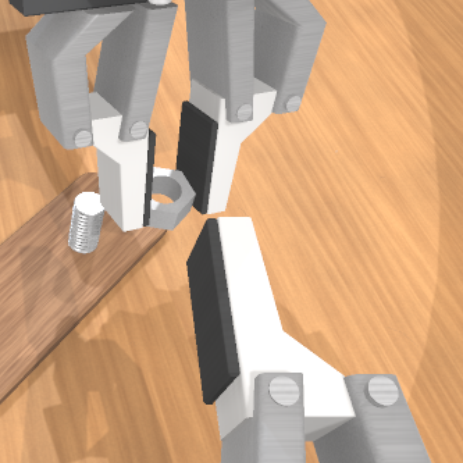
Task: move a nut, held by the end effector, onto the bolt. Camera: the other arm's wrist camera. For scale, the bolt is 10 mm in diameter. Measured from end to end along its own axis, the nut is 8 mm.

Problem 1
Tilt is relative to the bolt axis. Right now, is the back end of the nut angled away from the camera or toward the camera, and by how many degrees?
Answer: Toward the camera, 5 degrees

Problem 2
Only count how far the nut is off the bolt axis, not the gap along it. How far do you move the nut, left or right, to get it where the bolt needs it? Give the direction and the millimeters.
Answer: 20 mm left

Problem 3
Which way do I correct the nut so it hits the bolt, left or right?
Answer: left

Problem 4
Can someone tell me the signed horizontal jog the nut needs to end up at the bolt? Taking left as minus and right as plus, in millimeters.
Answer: -20 mm
